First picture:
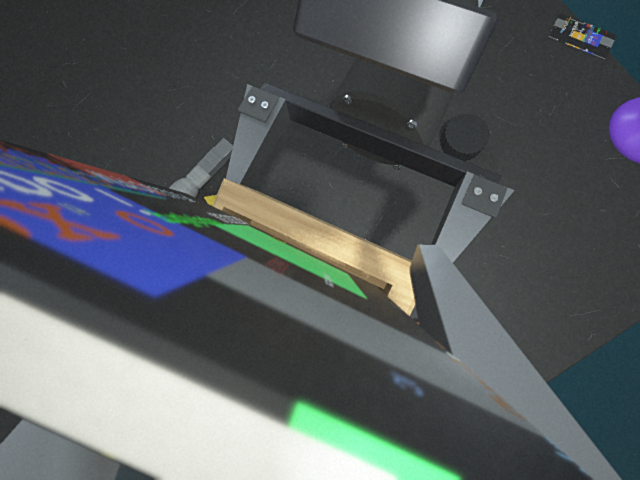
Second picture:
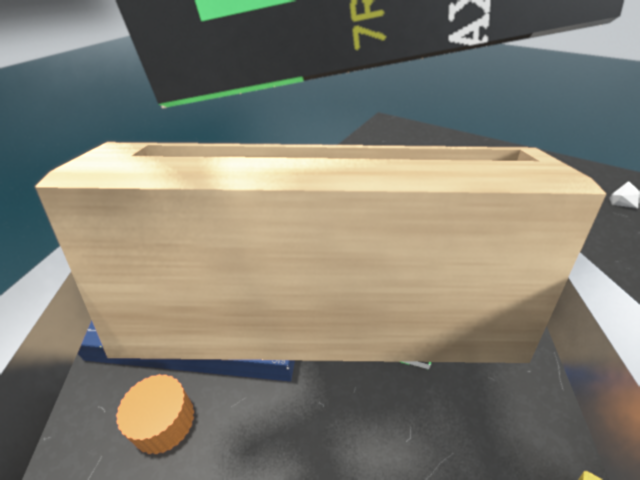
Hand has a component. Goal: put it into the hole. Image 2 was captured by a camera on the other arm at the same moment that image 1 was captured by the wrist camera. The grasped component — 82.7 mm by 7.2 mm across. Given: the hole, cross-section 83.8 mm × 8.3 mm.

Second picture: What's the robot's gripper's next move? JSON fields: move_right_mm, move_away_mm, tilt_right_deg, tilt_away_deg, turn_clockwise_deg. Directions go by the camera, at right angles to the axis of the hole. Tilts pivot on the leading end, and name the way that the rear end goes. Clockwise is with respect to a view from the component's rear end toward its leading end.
{"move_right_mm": -6.1, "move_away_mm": -0.4, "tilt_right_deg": 10, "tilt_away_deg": 4, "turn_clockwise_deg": -2}
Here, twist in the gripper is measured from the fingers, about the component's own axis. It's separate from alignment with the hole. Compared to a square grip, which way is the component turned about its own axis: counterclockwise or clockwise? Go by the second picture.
Clockwise
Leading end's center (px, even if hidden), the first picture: (277, 247)
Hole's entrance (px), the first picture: (300, 252)
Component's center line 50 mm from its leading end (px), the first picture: (259, 257)
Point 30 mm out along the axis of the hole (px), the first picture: (282, 256)
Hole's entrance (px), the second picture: (334, 152)
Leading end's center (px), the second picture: (369, 66)
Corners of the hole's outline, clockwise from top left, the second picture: (130, 156), (147, 145), (520, 149), (540, 161)
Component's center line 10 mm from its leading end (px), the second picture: (363, 4)
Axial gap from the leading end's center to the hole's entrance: 17 mm
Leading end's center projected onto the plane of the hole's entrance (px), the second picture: (363, 153)
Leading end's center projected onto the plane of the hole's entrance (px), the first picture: (288, 246)
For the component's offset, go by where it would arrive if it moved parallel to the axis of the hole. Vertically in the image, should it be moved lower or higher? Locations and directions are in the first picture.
Lower
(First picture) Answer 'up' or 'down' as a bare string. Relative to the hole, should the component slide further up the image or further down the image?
down
